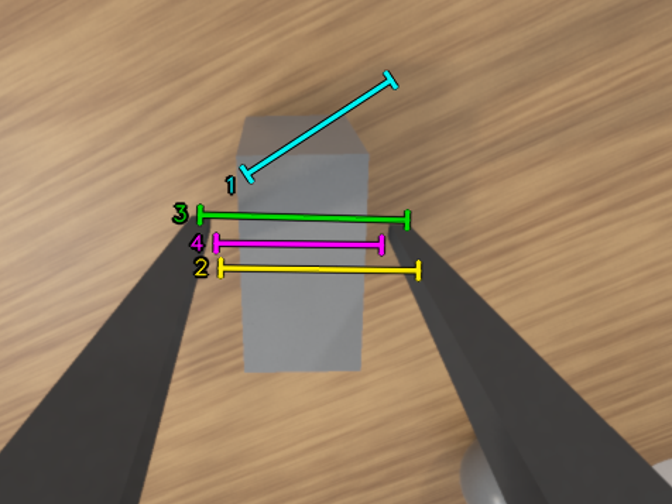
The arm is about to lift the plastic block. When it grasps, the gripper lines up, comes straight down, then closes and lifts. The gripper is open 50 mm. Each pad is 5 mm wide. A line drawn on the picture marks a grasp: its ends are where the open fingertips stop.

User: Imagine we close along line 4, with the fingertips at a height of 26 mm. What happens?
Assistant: It's held firmly, and lifts cleanly.
